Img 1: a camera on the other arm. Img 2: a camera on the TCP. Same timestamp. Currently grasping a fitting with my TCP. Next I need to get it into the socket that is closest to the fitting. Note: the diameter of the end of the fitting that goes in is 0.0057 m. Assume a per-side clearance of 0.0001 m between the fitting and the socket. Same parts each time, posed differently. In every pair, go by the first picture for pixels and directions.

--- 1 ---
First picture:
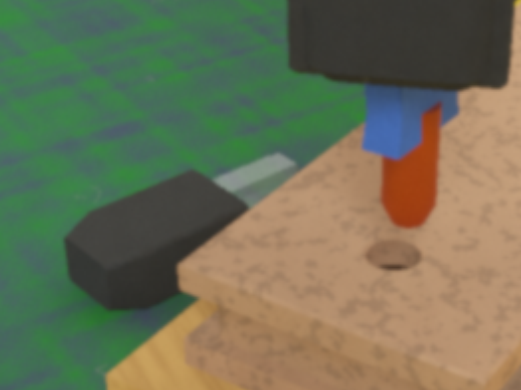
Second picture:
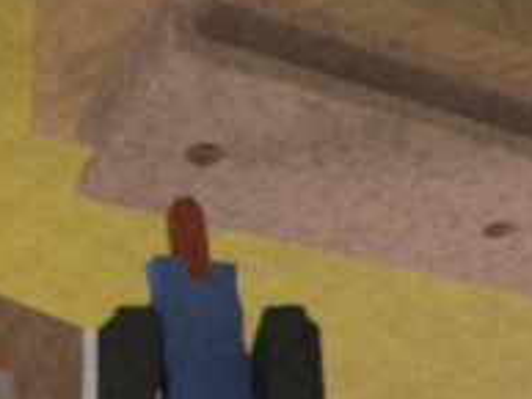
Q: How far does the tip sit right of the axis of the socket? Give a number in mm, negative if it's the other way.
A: 1
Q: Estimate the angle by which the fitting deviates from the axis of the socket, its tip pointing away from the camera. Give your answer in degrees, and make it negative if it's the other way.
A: -4.6
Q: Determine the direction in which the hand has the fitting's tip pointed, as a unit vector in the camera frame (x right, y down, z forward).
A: [-0.04, 0.88, 0.47]

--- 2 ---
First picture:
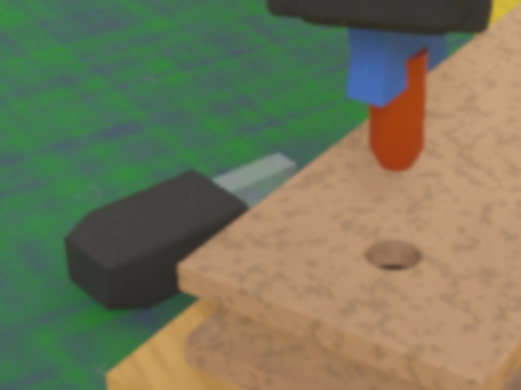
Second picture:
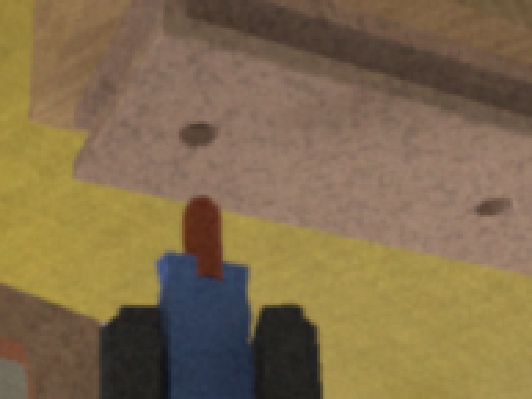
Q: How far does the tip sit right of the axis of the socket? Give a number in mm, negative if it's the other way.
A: 0
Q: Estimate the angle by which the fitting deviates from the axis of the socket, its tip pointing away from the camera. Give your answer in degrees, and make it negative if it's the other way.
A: 0.0
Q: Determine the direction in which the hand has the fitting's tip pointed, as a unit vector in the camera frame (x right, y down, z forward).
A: [-0.03, 0.84, 0.54]

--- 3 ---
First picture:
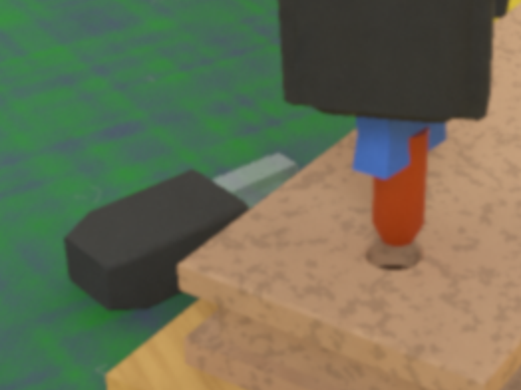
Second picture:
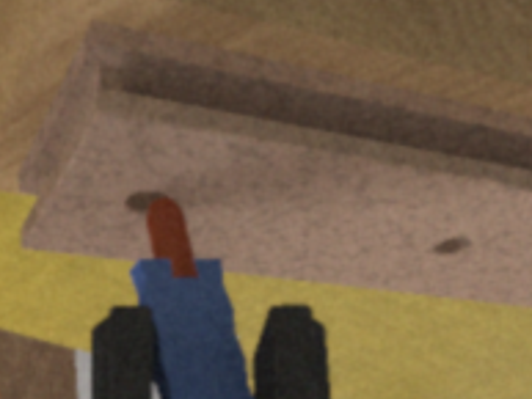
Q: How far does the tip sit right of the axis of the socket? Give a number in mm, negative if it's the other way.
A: 0
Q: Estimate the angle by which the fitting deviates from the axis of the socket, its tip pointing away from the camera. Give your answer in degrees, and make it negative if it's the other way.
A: -6.8
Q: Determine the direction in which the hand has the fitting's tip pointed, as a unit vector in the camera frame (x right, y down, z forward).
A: [-0.05, 0.90, 0.44]
